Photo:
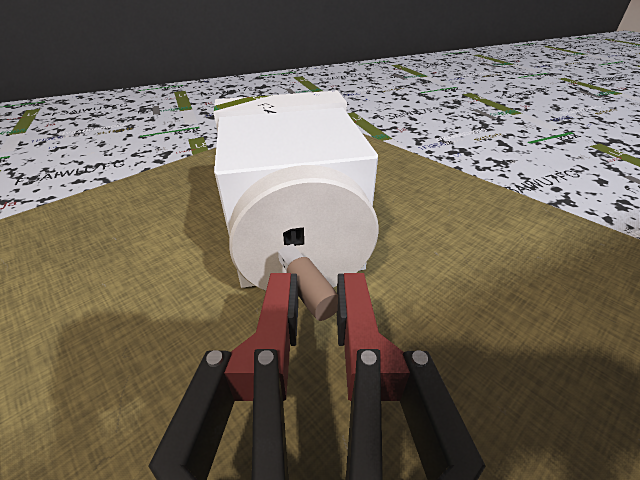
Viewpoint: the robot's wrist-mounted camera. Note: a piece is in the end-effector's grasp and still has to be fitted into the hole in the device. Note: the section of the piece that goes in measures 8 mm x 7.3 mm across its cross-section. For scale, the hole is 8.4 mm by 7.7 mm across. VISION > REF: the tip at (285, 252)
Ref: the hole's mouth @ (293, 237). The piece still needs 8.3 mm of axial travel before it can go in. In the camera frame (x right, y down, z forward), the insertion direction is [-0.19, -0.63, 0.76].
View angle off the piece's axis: 47°
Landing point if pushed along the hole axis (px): (283, 241)
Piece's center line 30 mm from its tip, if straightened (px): (295, 305)

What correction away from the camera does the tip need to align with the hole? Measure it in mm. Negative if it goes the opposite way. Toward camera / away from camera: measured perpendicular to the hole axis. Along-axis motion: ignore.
-1.0

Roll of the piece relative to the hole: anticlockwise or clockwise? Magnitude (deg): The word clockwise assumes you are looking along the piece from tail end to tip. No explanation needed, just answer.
Clockwise, 1°

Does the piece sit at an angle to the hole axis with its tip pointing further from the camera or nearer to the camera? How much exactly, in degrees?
Nearer, 2°

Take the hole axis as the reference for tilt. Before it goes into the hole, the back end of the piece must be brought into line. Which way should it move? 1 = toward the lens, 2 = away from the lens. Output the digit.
1
